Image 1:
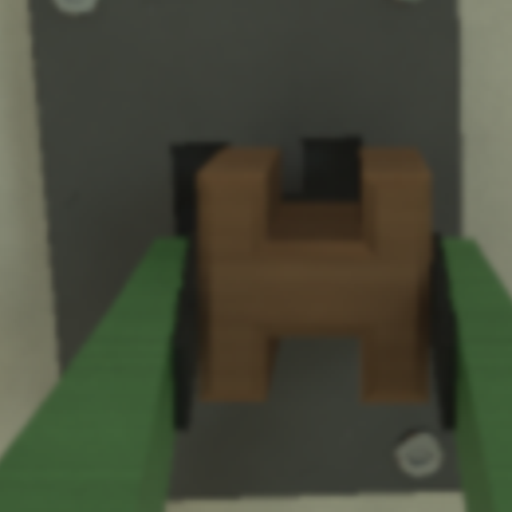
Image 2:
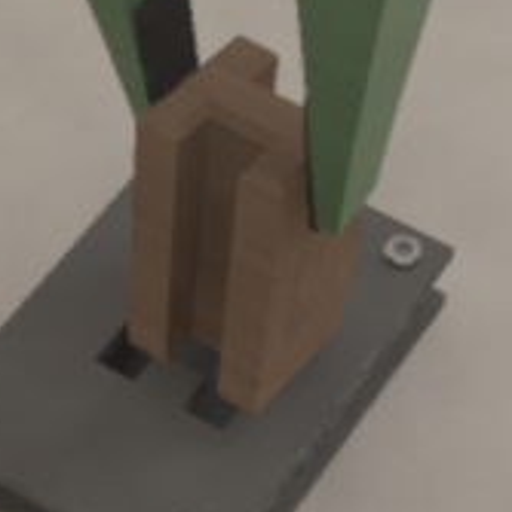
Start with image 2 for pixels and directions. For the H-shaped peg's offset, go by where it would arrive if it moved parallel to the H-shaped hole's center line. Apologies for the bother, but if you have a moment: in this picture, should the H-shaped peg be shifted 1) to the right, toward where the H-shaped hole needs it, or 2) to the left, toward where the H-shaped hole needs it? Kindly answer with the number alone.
2
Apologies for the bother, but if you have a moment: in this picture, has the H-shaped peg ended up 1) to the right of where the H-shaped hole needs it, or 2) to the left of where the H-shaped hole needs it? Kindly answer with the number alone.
1
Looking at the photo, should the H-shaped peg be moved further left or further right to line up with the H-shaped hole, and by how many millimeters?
Further left, 5 mm
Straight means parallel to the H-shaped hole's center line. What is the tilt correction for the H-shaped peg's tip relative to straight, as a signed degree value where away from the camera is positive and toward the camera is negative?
+8°
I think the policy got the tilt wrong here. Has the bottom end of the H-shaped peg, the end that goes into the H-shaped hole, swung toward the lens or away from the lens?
toward
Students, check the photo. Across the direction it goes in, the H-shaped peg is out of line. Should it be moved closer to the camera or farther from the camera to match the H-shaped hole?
Farther
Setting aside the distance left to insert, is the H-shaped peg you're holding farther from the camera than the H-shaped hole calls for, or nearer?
Nearer
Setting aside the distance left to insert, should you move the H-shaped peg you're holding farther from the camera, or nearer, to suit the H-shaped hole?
Farther
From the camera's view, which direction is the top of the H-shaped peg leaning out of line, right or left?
Right
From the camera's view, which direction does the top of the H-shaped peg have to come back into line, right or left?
Left
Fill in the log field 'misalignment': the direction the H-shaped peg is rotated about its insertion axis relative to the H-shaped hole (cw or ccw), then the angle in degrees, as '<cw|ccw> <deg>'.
cw 2
